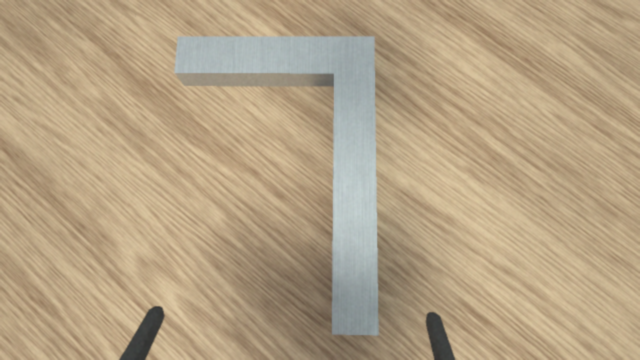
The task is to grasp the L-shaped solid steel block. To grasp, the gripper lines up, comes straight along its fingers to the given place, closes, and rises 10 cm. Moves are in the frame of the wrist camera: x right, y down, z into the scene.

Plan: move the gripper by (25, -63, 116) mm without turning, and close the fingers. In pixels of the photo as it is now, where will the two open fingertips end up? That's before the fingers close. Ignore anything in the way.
(286, 131) and (418, 133)

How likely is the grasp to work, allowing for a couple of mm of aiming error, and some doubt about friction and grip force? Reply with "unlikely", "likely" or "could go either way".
likely
